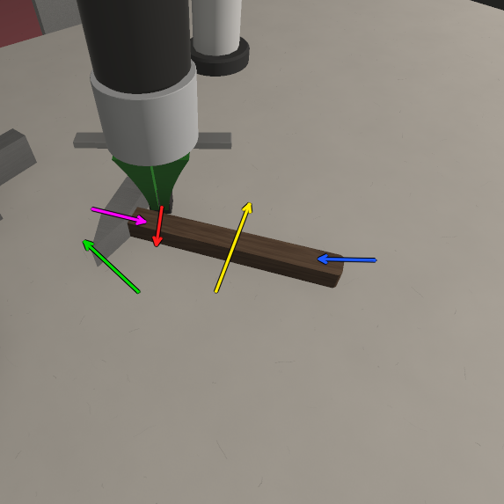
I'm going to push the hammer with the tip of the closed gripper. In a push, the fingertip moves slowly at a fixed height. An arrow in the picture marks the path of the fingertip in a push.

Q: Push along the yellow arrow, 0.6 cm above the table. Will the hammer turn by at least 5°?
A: Yes

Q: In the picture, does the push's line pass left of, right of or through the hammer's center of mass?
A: Right of it

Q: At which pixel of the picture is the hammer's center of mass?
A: (135, 217)

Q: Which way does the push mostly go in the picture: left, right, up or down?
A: up

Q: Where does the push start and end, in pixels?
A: From (216, 291) to (249, 204)
